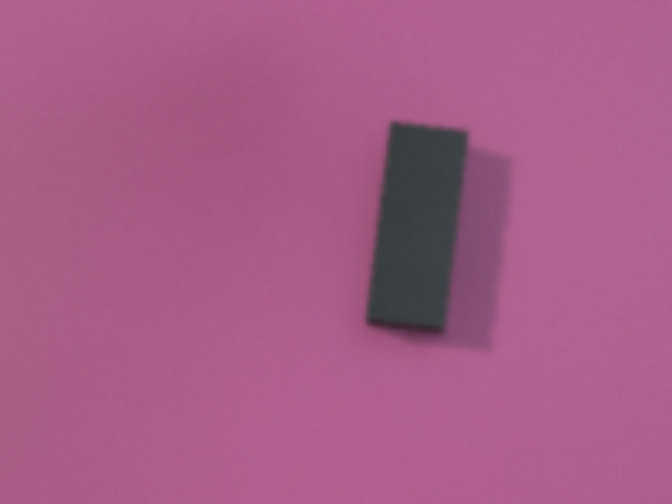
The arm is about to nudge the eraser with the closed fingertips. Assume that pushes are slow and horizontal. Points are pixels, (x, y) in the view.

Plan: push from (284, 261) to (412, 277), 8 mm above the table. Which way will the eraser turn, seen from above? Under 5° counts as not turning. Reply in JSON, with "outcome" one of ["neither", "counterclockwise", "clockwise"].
{"outcome": "counterclockwise"}
